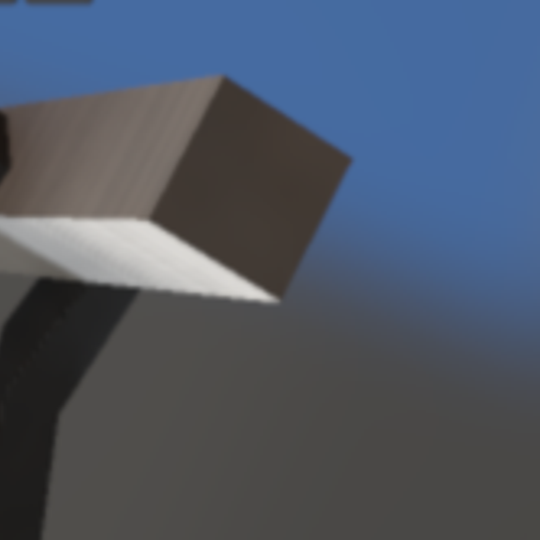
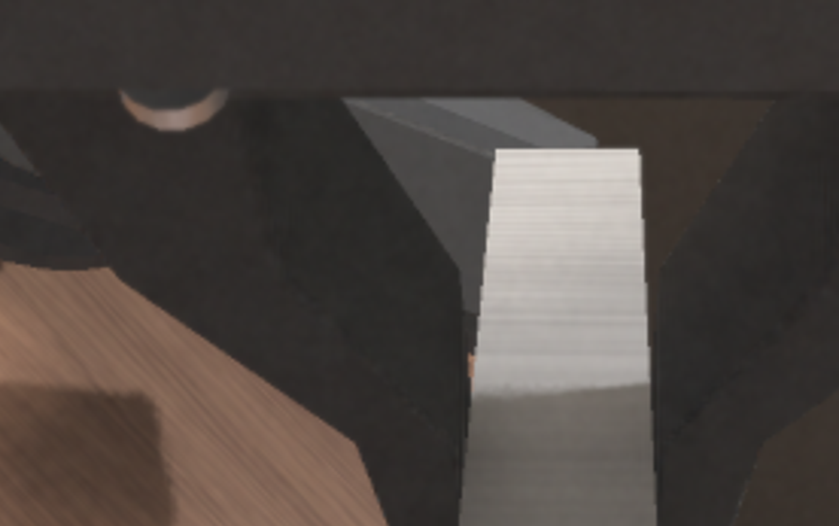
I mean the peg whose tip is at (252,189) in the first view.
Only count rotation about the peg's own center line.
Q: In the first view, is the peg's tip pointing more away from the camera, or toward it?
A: Toward
